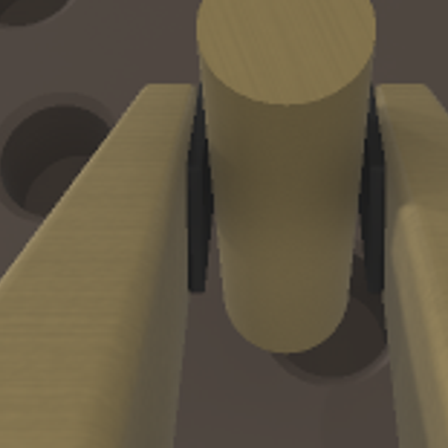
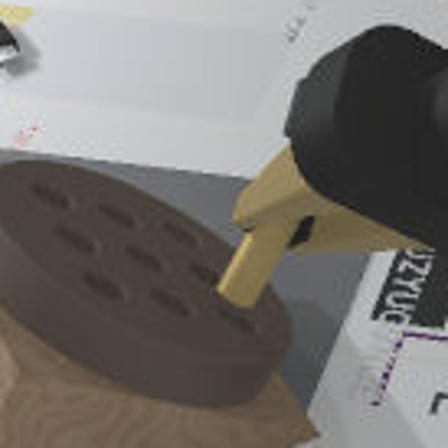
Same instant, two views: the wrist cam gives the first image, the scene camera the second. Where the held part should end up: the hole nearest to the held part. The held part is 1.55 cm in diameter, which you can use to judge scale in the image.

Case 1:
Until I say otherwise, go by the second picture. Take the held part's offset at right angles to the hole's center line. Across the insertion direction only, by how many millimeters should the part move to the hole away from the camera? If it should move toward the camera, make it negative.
+2.0 mm

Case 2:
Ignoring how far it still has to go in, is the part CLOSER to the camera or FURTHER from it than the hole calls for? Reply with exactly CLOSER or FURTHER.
CLOSER

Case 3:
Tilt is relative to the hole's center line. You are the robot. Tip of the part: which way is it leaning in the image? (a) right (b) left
a

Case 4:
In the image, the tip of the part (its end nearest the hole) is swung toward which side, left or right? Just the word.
right

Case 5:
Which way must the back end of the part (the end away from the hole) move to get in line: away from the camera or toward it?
Toward it
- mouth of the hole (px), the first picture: [331, 308]
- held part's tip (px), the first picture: [286, 290]
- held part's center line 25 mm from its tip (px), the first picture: [286, 204]
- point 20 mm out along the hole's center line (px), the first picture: [336, 261]
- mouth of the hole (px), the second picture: [238, 318]
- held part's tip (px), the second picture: [235, 296]
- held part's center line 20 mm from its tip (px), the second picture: [259, 253]
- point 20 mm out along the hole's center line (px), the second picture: [263, 277]
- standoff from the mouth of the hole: 7.7 mm
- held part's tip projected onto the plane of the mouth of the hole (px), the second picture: [225, 312]
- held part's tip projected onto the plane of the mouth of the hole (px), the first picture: [286, 307]
